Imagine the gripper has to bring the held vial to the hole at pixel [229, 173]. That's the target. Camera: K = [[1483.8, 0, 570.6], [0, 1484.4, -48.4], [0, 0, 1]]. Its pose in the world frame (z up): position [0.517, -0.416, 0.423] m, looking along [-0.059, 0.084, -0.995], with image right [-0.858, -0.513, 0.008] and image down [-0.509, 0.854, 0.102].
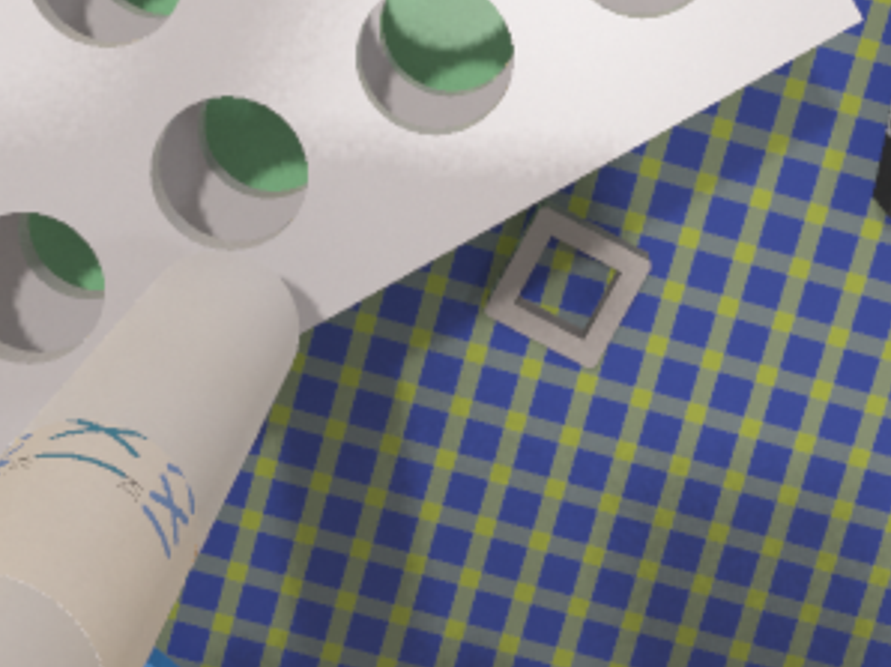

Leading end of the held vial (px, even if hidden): (221, 326)
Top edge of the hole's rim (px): (227, 96)
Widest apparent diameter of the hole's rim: 159 px
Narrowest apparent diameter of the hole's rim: 153 px
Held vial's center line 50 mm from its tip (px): (90, 522)
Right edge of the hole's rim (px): (308, 173)
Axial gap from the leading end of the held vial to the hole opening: 16 mm
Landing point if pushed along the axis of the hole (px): (248, 283)
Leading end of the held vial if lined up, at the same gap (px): (200, 206)
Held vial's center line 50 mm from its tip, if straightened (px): (90, 530)
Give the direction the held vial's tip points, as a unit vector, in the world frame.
[-0.01, 0.01, -1.00]
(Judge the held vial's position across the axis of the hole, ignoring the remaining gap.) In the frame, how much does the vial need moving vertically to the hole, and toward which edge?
15 mm, toward the top edge
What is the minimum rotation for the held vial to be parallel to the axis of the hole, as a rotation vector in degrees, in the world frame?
[-1, 0, 0]
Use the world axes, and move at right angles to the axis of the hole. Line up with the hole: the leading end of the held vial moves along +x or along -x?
+x
